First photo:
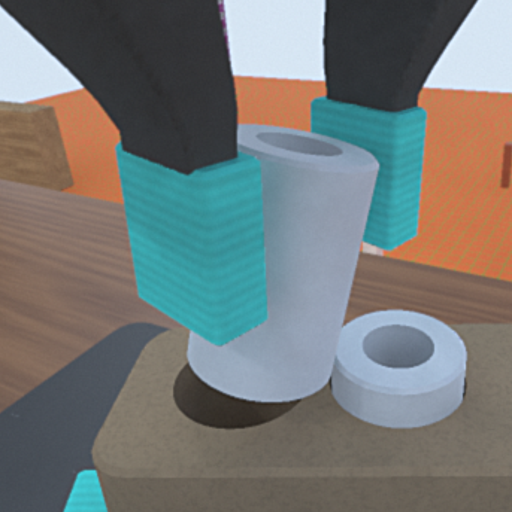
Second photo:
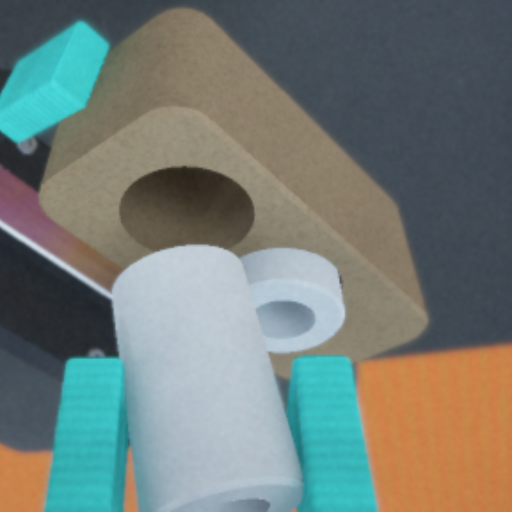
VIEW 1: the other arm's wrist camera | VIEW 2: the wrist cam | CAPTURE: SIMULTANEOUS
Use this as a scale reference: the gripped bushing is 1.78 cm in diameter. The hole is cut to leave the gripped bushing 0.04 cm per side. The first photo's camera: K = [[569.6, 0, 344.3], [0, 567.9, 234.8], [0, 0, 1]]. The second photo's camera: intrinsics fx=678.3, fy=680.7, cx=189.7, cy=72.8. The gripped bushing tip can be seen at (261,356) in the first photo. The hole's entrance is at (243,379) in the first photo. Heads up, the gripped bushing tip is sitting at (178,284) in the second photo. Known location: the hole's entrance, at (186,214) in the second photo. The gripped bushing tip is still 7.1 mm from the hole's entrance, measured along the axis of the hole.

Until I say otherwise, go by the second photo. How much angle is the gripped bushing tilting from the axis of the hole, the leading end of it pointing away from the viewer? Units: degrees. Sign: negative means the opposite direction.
-5
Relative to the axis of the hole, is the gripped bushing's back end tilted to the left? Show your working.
Leading end at (178,284)
20 mm back along its center line: (211,444)
If it were straight, that would be at (170,441)
The difference has a component of 41.1 px to the right
At about 9.06 px/mm, that's 41.1 / 9.06 = 4.5 mm
Its back end leans asin(4.5 / 20) = 13° that way, so its leading end points to the left
=> no
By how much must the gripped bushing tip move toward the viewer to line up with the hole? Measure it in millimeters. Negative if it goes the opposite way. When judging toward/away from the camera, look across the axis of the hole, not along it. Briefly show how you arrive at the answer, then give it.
The second photo: leading end at (178,284), hole at (186,214)
The first photo: leading end at (261,356), hole at (243,379)
Let g be the gap along the axis, d the offset away from the second photo's camera, and s the offset to the right in the second photo
s ≈ -0.6 mm
In the second photo it looks 9.1 mm out along the axis: 0.75 g + 0.66 d = 9.1
In the first photo it looks 2.3 mm out along the axis: 0.78 g - 0.53 d + 0.34 s = 2.3
Solving: g = 7.1 mm, d = 5.7 mm
=> +5.7
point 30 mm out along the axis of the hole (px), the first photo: (218,170)
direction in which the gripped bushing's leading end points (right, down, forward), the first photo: [-0.20, 0.92, 0.33]
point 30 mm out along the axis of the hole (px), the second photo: (176,444)
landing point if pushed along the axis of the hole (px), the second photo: (180,241)
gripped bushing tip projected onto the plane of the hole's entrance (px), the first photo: (265,401)
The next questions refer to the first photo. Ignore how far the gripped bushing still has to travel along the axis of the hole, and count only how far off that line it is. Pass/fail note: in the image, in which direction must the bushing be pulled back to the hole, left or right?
Left
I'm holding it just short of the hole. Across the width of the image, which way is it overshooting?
To the right.
